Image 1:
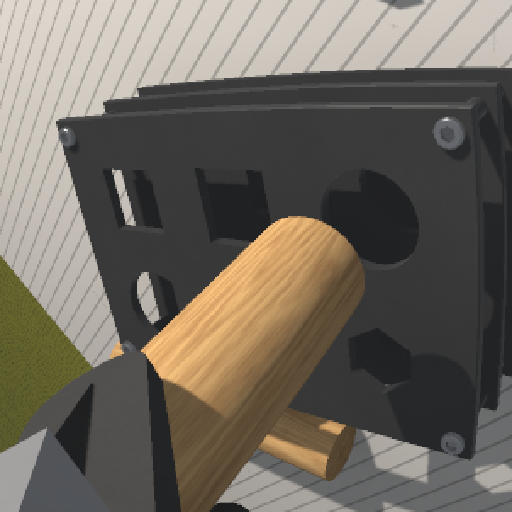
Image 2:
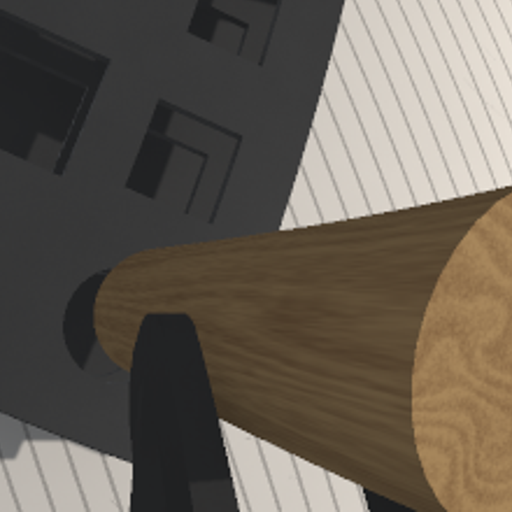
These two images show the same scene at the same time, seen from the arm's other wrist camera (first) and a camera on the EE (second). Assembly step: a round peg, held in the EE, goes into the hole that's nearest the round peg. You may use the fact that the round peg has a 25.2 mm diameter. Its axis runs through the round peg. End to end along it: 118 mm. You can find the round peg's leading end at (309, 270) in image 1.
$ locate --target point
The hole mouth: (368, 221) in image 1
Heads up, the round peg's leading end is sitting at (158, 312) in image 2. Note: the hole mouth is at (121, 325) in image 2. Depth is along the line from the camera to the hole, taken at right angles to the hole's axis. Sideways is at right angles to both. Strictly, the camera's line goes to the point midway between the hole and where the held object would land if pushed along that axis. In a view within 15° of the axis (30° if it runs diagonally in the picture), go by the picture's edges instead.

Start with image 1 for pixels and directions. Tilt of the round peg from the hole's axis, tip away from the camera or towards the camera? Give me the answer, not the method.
Away
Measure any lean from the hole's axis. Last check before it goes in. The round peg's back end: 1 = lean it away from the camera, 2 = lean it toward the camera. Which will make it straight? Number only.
1
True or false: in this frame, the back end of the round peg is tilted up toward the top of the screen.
False
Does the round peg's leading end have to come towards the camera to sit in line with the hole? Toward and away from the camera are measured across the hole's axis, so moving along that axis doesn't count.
Yes
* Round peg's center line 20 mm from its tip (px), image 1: (265, 323)
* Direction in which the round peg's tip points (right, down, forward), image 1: [0.59, -0.51, 0.62]
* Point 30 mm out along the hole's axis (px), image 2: (165, 324)
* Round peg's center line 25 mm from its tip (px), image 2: (194, 319)
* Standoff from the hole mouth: 25 mm
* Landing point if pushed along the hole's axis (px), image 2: (121, 314)
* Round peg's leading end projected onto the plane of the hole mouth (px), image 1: (360, 223)
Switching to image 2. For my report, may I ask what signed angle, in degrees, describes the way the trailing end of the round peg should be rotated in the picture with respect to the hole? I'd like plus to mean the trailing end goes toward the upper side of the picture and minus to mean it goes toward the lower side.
+3.4°
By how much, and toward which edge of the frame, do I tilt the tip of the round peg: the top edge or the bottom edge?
3.4° toward the bottom edge
